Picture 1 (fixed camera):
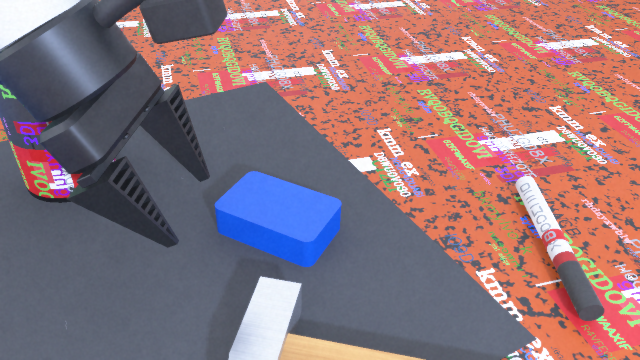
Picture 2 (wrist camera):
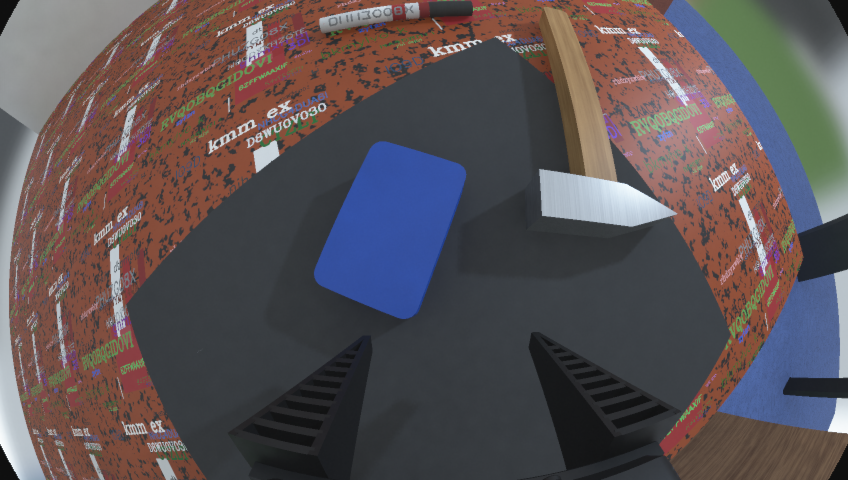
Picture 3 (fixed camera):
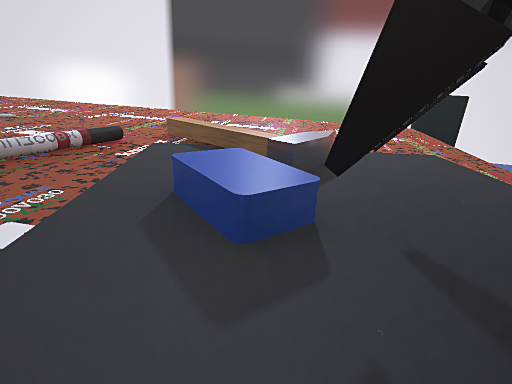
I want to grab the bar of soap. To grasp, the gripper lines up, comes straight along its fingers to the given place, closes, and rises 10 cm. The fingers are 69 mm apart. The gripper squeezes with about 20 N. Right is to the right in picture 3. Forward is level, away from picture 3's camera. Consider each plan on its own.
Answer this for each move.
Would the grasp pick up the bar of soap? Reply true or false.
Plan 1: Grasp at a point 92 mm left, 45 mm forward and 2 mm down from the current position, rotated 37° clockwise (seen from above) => false
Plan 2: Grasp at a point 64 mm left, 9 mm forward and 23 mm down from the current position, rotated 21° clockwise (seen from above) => true
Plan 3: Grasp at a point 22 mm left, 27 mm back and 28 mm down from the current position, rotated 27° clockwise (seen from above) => false
